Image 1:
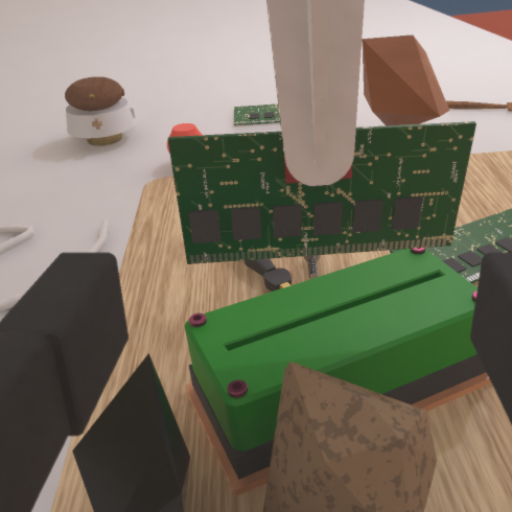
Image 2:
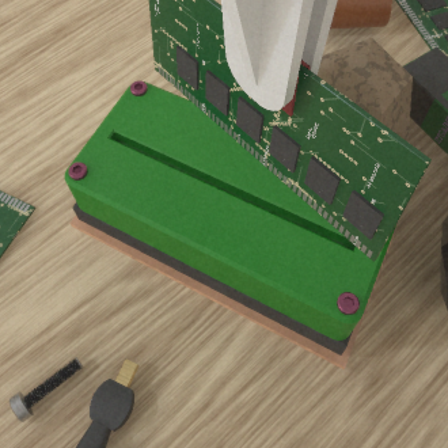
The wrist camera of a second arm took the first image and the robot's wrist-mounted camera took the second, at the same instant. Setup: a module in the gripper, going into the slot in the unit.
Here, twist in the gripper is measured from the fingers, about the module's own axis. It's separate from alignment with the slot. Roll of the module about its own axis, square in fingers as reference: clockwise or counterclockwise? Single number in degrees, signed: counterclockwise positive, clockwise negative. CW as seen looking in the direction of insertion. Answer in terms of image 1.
+1
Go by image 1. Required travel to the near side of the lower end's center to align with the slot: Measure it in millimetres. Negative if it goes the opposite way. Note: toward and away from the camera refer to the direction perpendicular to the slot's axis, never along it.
-5.8
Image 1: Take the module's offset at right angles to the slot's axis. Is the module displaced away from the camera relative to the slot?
No
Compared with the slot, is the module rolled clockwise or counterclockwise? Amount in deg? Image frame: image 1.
clockwise, 20°
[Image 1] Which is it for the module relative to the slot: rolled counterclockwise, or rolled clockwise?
clockwise
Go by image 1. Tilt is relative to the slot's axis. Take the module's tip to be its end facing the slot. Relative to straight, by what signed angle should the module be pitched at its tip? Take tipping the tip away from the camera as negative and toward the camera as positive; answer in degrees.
+5°
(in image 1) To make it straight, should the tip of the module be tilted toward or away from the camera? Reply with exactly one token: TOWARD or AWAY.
TOWARD
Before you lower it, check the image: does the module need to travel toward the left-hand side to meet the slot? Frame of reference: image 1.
No
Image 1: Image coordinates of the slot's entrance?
[341, 307]
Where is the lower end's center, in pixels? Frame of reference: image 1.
[321, 253]
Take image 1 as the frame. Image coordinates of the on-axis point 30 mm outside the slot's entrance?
[341, 243]
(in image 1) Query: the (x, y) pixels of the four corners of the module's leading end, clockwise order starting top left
[194, 261], [443, 244], [444, 246], [194, 264]
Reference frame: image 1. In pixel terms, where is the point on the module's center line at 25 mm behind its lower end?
[323, 195]
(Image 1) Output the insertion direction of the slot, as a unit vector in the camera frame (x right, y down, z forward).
[0.04, 0.82, 0.57]
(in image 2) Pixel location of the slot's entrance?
[225, 186]
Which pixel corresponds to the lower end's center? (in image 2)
[252, 153]
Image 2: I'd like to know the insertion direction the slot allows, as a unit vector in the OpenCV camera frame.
[0.03, 0.56, 0.83]
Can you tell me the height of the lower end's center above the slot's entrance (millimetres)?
29.0 mm
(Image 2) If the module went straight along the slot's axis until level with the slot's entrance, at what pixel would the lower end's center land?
[250, 193]
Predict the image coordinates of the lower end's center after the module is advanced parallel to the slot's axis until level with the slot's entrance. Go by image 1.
[322, 316]
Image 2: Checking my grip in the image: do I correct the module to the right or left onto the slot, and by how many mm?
Left, 9.0 mm
